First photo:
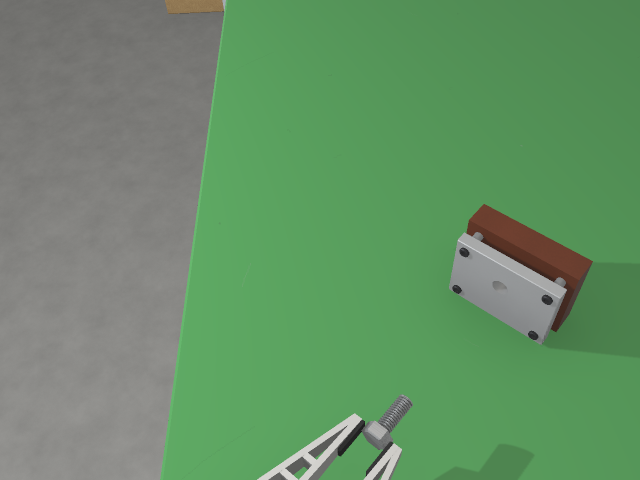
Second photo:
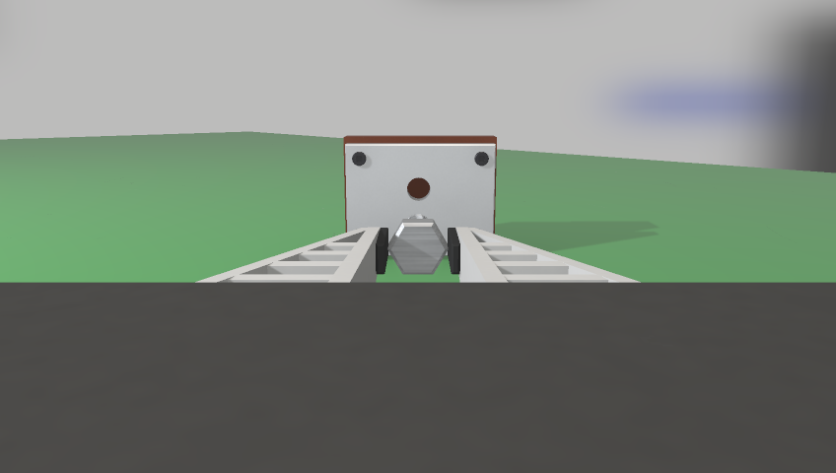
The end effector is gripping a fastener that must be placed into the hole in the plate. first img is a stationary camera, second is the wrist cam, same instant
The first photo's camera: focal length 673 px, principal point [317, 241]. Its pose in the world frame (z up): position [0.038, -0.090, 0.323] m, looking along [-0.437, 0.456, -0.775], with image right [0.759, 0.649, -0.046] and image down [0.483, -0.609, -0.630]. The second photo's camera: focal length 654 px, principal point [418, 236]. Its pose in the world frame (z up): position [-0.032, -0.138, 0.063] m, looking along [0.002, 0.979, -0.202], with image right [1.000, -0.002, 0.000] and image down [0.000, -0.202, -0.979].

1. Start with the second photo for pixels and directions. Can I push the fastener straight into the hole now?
Yes. It's lined up and straight, so guide it straight in.
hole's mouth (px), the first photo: [500, 287]
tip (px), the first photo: [406, 400]
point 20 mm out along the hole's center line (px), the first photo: [479, 312]
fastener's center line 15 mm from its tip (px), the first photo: [387, 423]
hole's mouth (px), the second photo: [418, 189]
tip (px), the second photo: [418, 228]
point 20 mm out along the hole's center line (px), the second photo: [418, 196]
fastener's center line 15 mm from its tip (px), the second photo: [418, 239]
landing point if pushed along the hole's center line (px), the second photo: [417, 188]
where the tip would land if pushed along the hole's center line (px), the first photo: [499, 286]
